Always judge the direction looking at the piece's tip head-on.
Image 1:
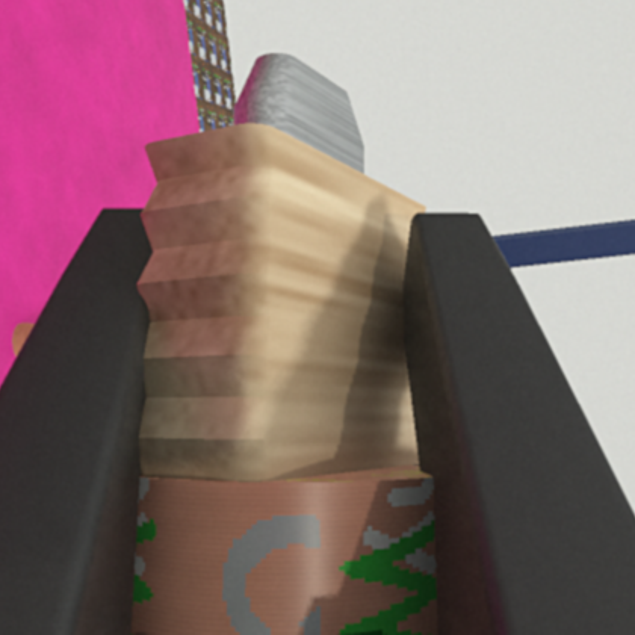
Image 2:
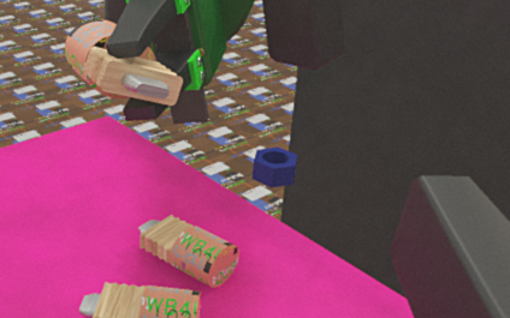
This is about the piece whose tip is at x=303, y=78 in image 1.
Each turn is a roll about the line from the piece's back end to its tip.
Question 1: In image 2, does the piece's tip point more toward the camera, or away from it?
toward
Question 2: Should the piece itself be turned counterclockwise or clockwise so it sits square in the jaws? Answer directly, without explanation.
counterclockwise
